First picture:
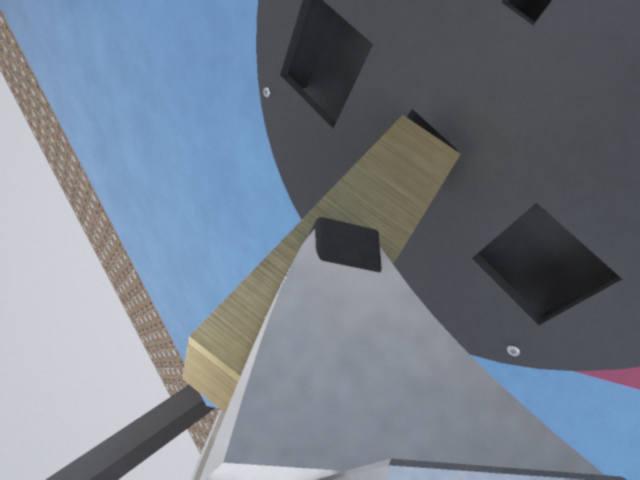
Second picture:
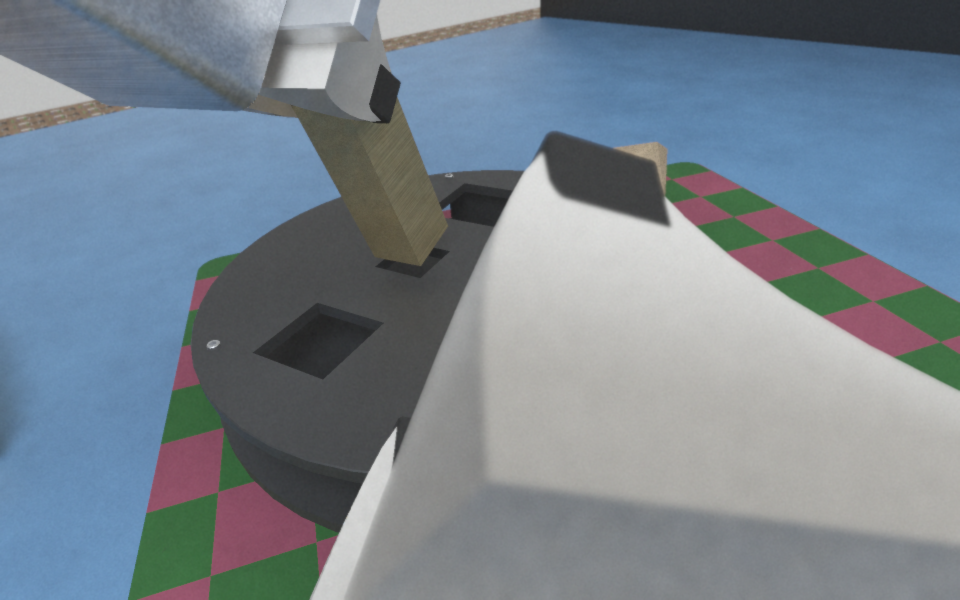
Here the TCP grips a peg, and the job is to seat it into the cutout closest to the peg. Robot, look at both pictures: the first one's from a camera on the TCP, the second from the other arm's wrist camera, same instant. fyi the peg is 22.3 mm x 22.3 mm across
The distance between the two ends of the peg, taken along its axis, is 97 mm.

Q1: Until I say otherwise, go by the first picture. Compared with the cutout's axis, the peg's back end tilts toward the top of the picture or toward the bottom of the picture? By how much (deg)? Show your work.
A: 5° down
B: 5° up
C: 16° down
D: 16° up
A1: Tip at (414, 158)
50 mm back along its center line: (347, 245)
If it were straight, that would be at (310, 203)
The difference has a component of 52.1 px toward the bottom of the picture
At about 3.82 px/mm, that's 52.1 / 3.82 = 13.6 mm
Its back end leans asin(13.6 / 50) = 16° that way, so its tip points toward the top of the picture
So: C
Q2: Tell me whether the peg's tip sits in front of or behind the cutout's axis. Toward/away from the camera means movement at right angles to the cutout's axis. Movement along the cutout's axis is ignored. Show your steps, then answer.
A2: The first picture: tip at (414, 158), cutout at (417, 153)
The second picture: tip at (412, 242), cutout at (412, 258)
Let g be the gap along the axis, d the offset away from the first picture's camera, and s the offset downward in the first picture
s ≈ 1.3 mm
In the first picture it looks 1.5 mm out along the axis: 0.56 g + 0.83 d - 0.01 s = 1.5
In the second picture it looks 6.3 mm out along the axis: 0.87 g + 0.46 d - 0.19 s = 6.3
Solving: g = 10.2 mm, d = -5.1 mm
So: In front
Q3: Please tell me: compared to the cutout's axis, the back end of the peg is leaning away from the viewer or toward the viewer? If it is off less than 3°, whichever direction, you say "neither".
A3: Toward
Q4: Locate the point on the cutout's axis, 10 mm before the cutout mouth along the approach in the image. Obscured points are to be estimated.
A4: (402, 159)
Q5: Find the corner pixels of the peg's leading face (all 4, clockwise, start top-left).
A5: (404, 117), (458, 153), (423, 195), (376, 162)
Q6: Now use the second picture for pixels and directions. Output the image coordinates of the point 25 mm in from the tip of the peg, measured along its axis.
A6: (388, 193)
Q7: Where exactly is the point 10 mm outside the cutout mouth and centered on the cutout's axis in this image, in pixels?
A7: (409, 237)
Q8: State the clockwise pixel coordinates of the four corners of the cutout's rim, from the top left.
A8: (374, 266), (406, 241), (450, 251), (420, 278)
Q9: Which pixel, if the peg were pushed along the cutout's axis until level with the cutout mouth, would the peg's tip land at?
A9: (415, 264)
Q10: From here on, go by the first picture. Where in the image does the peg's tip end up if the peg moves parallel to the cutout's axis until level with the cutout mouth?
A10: (429, 151)
